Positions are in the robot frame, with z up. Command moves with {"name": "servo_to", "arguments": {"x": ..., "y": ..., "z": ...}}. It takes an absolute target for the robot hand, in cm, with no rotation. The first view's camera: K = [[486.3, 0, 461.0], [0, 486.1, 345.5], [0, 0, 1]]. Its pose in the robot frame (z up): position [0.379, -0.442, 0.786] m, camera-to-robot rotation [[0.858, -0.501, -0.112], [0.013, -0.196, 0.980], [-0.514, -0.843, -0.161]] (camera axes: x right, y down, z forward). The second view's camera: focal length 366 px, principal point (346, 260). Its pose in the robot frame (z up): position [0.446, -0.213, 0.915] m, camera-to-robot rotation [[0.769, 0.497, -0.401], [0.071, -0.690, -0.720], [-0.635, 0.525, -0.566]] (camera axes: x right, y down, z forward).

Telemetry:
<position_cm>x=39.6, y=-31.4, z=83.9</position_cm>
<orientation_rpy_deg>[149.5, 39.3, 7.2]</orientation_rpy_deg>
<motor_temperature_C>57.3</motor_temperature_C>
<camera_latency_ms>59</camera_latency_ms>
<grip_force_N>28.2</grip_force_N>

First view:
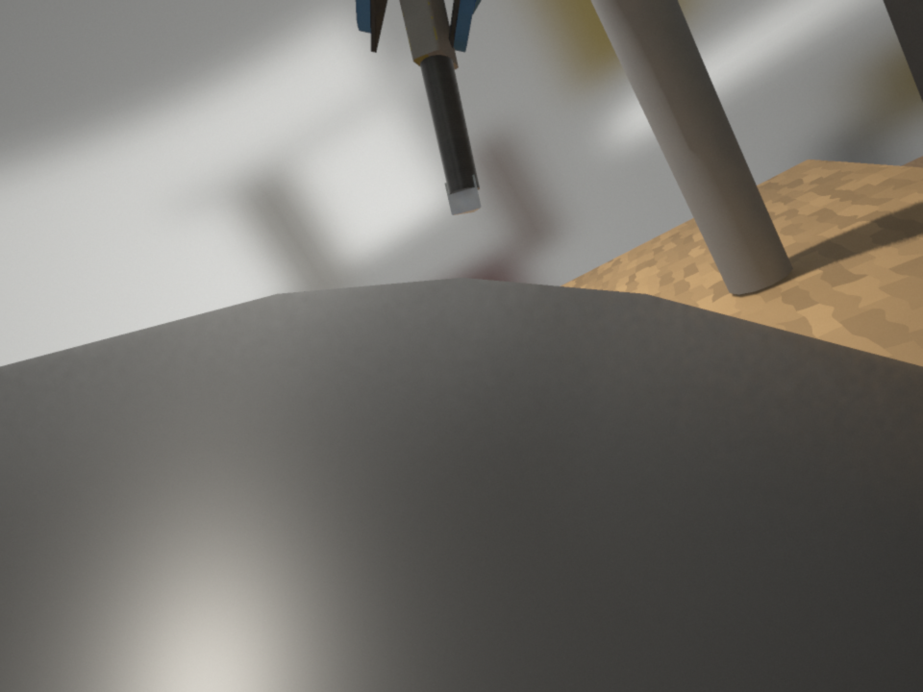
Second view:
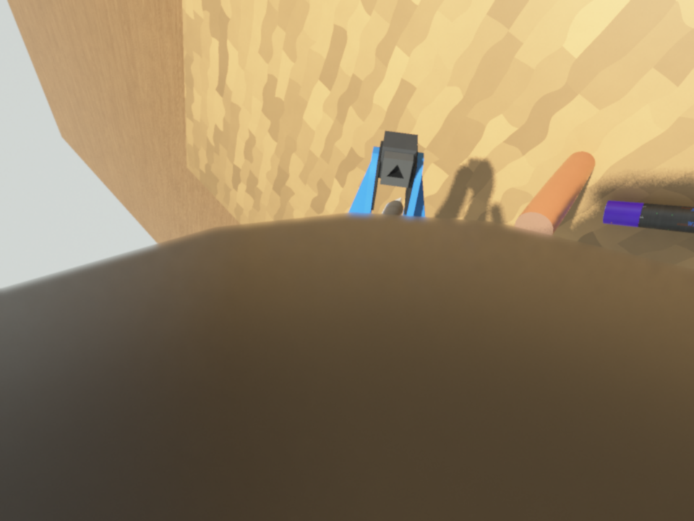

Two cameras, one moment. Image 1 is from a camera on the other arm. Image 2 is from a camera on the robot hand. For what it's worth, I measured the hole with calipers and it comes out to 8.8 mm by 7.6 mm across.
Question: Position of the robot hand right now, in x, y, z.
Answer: x=39.6, y=-31.4, z=83.9

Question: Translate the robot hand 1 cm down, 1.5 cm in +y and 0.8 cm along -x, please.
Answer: {"name": "servo_to", "arguments": {"x": 38.8, "y": -29.9, "z": 82.9}}

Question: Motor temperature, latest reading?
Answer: 57.3 C
